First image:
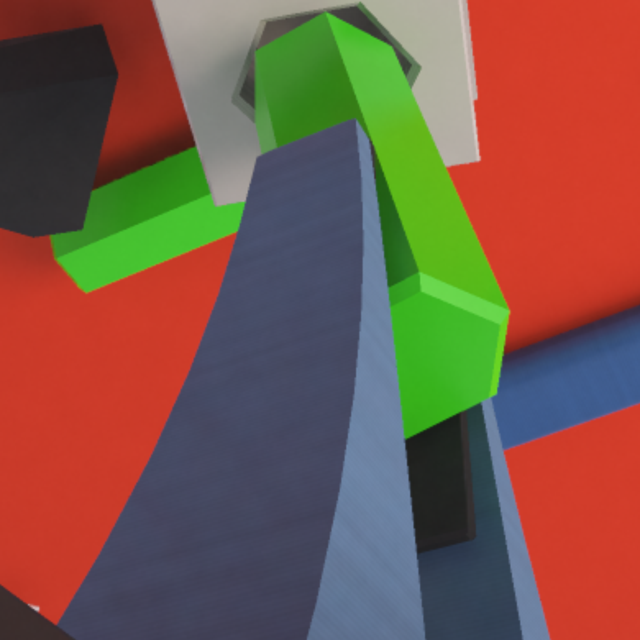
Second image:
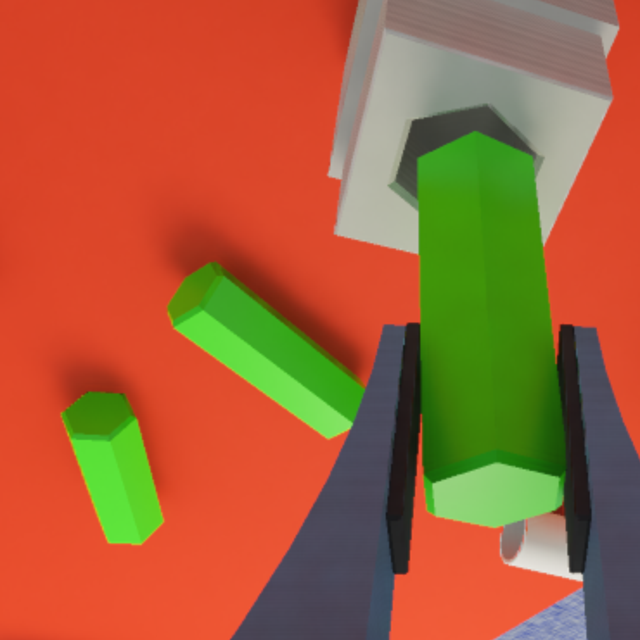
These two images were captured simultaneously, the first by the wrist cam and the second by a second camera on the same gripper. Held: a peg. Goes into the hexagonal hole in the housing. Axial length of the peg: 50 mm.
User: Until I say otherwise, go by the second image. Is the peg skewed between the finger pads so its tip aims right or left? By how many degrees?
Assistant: left, 3°
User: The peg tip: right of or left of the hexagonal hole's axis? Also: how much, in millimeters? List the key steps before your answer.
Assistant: Tip at (475, 177), hexagonal hole at (465, 171)
Gap along the axis ≈ 1.1 mm
Pushed straight in, it lands at (475, 172)
Its miss has a component of 9.7 px right
Scale that way ≈ 7.24 px/mm
Offset = 9.7 / 7.24 = 1.3 mm
Final answer: right, 1.3 mm
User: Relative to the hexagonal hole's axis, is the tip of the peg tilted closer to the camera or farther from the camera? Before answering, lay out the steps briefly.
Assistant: If it were straight, the peg would be seen about 36° from end-on
It's seen about 43° from end-on
Its back end leans 43 - 36 = 7° farther from the camera, so its tip points closer to the camera
Final answer: closer
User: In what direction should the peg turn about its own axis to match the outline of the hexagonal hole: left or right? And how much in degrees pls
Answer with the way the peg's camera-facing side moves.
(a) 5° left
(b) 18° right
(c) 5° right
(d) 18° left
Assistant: b
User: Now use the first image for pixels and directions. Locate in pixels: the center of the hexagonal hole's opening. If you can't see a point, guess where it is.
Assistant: (325, 84)
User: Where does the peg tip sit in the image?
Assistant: (321, 80)
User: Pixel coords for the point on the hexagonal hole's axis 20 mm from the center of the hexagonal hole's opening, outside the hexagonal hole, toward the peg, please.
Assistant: (336, 191)
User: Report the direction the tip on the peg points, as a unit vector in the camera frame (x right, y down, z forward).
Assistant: [-0.16, -0.57, 0.81]
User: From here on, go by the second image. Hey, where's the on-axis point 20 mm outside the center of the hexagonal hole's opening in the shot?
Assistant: (466, 268)
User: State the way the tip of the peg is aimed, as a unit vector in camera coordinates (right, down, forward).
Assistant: [-0.08, -0.84, 0.53]
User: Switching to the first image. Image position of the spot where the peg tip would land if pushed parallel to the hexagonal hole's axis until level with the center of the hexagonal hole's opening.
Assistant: (321, 75)
